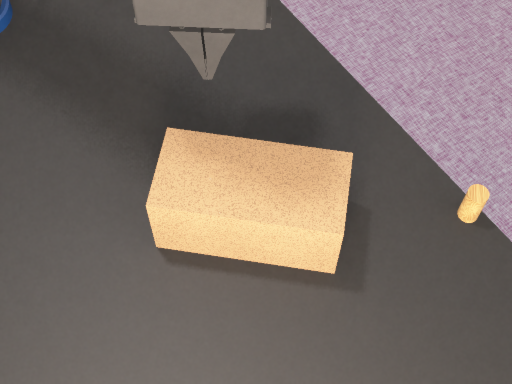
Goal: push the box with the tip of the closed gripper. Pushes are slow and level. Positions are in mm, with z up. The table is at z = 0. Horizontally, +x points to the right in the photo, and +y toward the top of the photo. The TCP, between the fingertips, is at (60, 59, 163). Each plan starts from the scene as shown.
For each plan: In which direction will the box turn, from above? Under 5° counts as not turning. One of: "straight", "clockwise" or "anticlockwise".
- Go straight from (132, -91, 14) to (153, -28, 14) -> anticlockwise
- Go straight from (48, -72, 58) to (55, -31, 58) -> clockwise
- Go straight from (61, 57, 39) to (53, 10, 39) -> anticlockwise
